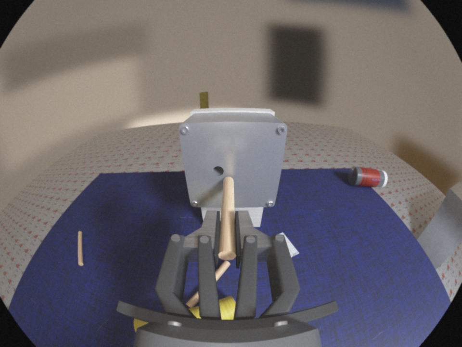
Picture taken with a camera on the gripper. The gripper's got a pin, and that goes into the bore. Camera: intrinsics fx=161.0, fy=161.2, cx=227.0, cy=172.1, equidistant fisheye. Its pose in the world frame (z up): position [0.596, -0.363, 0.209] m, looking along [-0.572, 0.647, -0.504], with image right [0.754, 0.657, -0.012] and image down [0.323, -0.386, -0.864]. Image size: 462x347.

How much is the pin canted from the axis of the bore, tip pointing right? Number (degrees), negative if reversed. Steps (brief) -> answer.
Tip at (228,181)
50 mm back along its center line: (227,218)
If it were straight, that would be at (227,221)
The difference has a component of 0.0 px right
At about 1.49 px/mm, that's 0.0 / 1.49 = 0.0 mm
Its rear end leans asin(0.0 / 50) = 0° that way
Final answer: 0
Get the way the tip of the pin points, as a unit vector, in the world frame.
[-0.65, 0.76, -0.07]
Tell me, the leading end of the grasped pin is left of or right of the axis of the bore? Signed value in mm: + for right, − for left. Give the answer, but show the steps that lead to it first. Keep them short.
Tip at (228,181), bore at (218,171)
Gap along the axis ≈ 2.5 mm
Pushed straight in, it lands at (228,179)
Its miss has a component of 10.9 px right
Scale that way ≈ 1.08 px/mm
Offset = 10.9 / 1.08 = 10.1 mm
Final answer: 10.1
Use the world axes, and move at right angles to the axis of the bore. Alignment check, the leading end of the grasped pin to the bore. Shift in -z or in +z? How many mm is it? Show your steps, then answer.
Move right ≈ -10.1 mm, along [0.76, 0.64, -0.09]
Move away from the camera ≈ -8.4 mm, along [-0.07, -0.06, -1.00]
z: -10.1 × -0.09 + -8.4 × -1.0 = 9.3 mm
Final answer: +z, 9.3 mm
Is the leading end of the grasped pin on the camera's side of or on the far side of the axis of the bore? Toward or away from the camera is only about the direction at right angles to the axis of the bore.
far side
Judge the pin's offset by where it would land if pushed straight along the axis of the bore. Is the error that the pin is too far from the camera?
Yes
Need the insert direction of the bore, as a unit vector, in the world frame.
[-0.64, 0.77, 0.00]
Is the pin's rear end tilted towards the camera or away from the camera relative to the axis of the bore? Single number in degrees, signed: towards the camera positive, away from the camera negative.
4
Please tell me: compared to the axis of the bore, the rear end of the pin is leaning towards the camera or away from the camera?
towards
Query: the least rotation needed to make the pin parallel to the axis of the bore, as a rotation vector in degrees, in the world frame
[3, 2, 0]
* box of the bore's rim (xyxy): [212, 166, 223, 175]
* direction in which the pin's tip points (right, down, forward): [0.01, -0.45, 0.89]
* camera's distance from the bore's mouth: 14.7 cm
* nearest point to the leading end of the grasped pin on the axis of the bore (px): (217,172)
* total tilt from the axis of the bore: 4°
